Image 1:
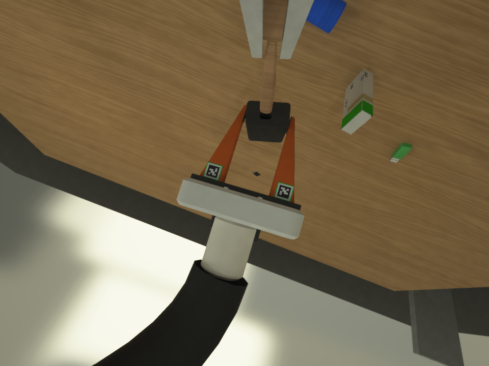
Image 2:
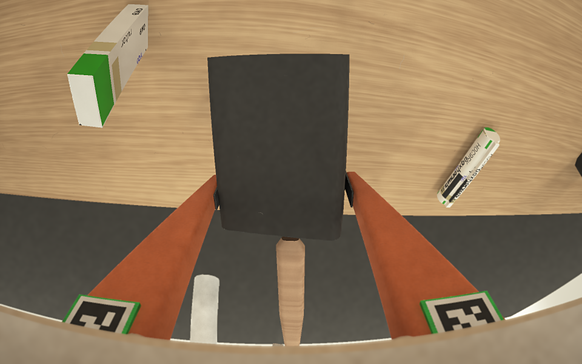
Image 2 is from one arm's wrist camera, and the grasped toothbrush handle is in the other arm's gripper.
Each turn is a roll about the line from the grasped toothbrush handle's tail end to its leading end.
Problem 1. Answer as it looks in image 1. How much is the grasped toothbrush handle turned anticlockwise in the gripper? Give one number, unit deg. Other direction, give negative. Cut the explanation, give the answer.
-6

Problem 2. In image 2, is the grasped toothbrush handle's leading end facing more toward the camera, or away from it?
Toward

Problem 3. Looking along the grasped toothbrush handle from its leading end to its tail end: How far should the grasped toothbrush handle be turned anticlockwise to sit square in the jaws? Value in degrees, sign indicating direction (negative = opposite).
-6

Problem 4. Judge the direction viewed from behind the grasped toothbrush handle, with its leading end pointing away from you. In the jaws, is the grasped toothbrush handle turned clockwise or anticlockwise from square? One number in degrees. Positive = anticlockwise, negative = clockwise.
-6
